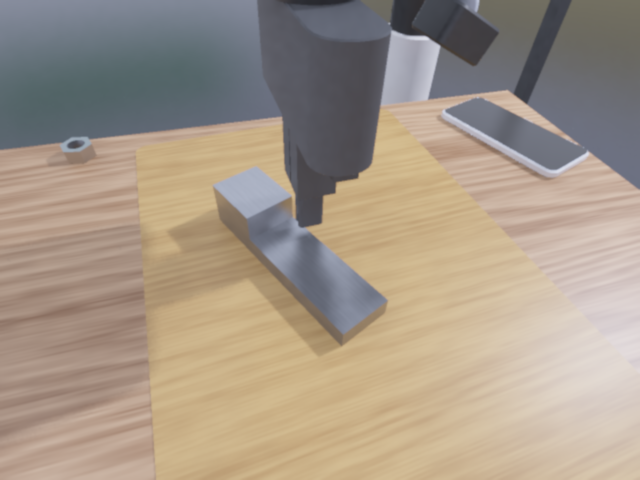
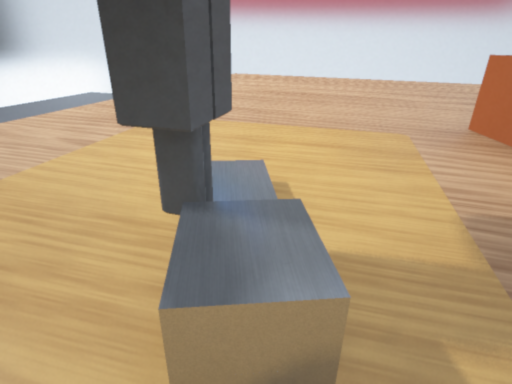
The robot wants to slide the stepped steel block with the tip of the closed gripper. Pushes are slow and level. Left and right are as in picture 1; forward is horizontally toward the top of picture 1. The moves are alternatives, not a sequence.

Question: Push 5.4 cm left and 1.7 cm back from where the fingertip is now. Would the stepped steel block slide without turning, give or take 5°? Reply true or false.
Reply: true

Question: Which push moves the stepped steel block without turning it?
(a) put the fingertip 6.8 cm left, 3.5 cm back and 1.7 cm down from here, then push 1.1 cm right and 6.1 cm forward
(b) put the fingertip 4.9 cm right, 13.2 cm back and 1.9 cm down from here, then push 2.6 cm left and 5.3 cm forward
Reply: (b)

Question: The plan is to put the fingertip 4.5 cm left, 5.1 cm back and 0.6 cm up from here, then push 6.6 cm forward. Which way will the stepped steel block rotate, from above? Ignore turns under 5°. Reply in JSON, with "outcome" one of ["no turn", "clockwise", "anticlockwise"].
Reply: {"outcome": "clockwise"}

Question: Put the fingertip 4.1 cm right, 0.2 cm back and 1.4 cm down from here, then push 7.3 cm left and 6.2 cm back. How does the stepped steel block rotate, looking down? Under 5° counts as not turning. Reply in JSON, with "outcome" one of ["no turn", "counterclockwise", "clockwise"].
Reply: {"outcome": "clockwise"}

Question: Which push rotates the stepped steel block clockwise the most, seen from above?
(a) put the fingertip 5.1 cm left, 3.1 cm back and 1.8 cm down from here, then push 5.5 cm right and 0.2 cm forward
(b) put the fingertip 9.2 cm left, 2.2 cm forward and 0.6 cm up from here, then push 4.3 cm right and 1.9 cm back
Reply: (b)

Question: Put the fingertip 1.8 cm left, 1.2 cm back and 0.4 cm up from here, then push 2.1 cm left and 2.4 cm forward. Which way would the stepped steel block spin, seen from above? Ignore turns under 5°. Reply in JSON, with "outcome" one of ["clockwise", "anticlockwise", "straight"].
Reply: {"outcome": "straight"}

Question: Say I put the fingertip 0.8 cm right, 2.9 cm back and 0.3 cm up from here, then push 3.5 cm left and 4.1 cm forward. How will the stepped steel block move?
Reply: It slides along with almost no turn.

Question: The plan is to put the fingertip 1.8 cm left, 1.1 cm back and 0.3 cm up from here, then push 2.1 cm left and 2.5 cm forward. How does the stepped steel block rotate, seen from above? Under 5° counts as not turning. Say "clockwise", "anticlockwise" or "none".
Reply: none

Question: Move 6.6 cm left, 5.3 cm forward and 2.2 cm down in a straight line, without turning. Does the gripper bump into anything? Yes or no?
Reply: Yes

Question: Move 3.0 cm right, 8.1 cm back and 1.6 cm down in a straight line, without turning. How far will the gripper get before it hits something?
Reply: About 4.8 cm

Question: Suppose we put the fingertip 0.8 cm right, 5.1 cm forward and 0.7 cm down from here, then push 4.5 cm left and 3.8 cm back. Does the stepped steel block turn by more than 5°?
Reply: Yes

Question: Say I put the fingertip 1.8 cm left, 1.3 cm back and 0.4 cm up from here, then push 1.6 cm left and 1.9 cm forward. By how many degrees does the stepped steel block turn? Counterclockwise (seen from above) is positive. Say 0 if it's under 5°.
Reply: 0

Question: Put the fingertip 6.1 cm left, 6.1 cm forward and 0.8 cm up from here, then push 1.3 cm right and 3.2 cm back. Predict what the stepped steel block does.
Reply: It slides along with almost no turn.

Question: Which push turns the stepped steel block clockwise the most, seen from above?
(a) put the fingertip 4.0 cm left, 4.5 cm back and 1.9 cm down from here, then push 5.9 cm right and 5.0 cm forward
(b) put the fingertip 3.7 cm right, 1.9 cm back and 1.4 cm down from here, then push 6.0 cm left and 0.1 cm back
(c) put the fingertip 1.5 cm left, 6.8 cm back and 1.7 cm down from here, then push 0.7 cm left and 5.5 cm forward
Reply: (b)
